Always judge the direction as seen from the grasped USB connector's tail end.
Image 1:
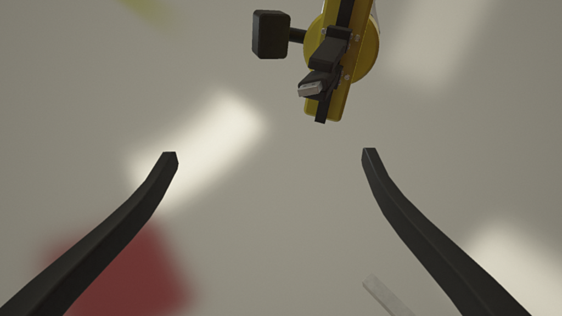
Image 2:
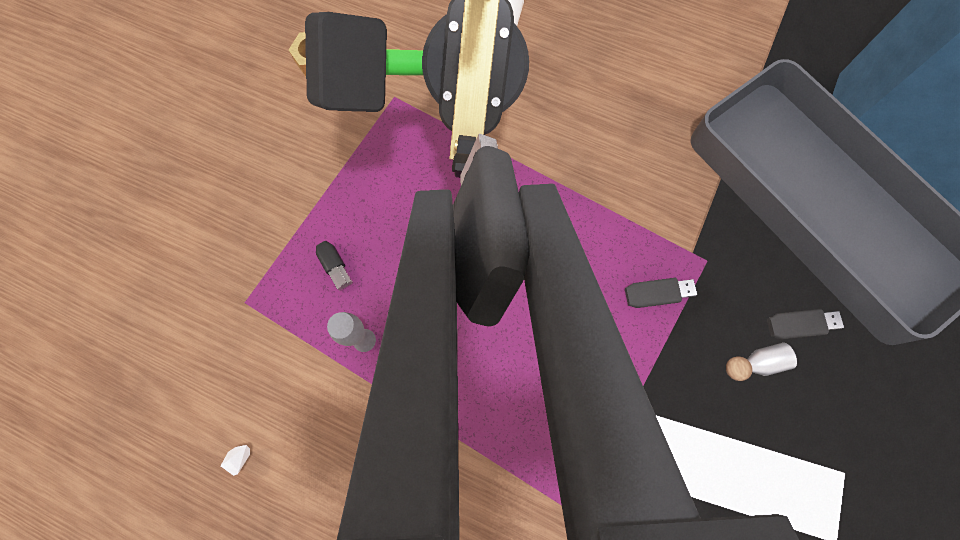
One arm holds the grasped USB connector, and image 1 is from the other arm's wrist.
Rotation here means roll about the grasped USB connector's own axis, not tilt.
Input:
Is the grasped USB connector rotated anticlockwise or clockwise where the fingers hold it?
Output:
Clockwise
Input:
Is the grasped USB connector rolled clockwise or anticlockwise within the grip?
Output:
Clockwise
